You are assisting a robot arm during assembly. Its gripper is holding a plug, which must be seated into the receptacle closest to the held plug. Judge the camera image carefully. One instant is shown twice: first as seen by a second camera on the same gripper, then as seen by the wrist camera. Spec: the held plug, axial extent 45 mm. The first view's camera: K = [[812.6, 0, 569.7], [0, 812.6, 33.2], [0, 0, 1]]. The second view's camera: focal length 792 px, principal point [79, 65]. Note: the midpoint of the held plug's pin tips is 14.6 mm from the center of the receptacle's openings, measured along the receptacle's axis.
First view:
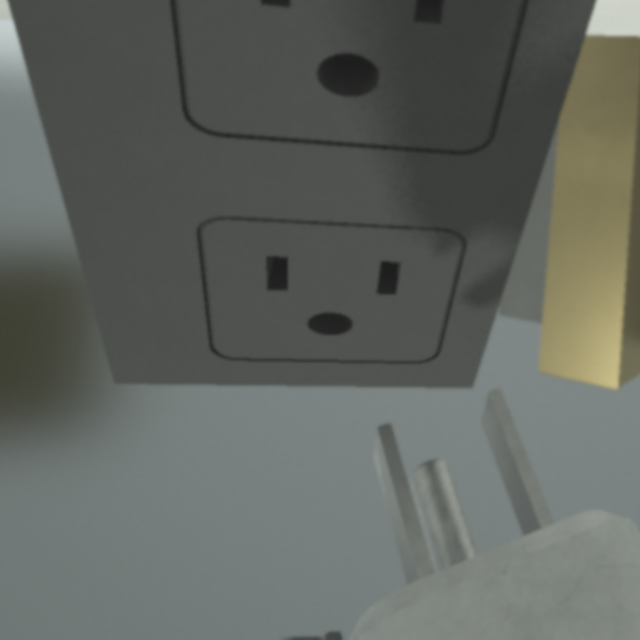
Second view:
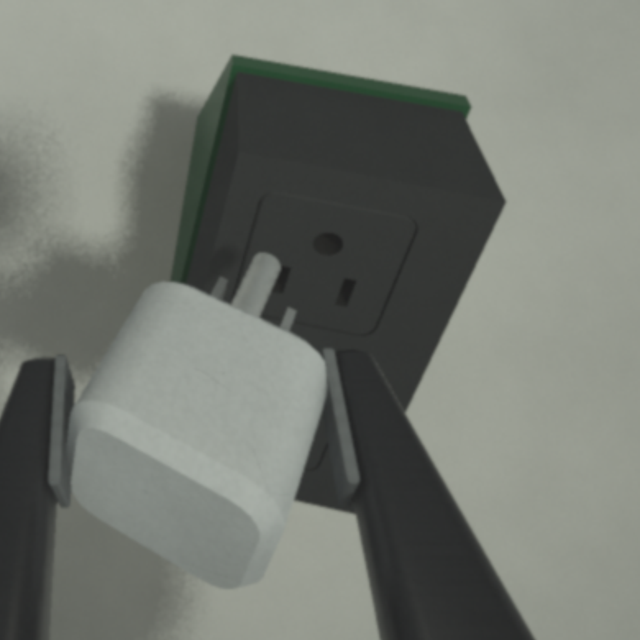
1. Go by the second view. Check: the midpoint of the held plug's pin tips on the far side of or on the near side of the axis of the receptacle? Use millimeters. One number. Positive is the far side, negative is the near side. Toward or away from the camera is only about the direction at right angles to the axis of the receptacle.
-10
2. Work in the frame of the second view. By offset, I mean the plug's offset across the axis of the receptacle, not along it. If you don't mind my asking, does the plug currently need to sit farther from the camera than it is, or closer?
farther
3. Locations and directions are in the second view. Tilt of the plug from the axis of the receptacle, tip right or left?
right
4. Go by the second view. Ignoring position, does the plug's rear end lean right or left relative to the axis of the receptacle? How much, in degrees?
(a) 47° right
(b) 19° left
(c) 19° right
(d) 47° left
b
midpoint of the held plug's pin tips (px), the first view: [432, 443]
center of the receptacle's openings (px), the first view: [332, 299]
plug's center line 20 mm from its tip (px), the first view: [493, 631]
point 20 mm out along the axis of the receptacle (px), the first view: [308, 474]
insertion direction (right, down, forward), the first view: [-0.09, -0.66, 0.74]
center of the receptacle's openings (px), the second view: [319, 267]
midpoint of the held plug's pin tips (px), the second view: [260, 284]
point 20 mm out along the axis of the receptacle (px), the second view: [331, 346]
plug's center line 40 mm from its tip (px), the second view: [172, 478]
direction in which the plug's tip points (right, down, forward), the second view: [0.48, -0.47, 0.74]
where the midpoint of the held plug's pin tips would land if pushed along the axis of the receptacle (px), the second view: [258, 230]
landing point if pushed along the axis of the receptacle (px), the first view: [436, 326]
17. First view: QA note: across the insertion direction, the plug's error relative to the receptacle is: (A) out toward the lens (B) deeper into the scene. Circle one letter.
B
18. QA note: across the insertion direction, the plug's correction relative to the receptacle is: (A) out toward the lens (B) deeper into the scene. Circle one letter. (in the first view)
A
